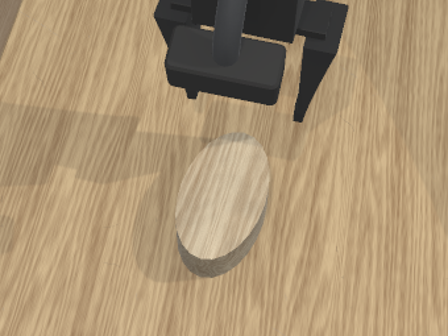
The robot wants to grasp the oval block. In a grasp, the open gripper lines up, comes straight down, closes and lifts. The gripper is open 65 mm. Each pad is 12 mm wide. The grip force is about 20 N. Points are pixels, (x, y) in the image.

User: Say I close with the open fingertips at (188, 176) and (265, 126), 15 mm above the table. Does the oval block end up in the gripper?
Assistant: No
